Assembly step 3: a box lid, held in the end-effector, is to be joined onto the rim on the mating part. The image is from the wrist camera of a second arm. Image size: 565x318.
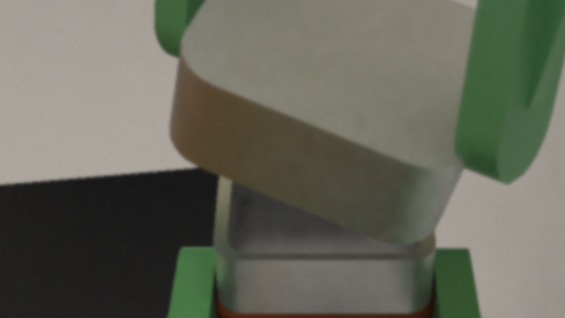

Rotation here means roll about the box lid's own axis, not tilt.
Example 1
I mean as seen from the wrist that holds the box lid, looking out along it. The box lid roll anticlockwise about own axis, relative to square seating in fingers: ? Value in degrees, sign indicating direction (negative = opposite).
+17

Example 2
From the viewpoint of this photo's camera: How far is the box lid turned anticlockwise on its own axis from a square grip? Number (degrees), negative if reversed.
+17

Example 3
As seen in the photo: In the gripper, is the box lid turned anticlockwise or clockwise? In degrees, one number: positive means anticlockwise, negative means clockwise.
+17
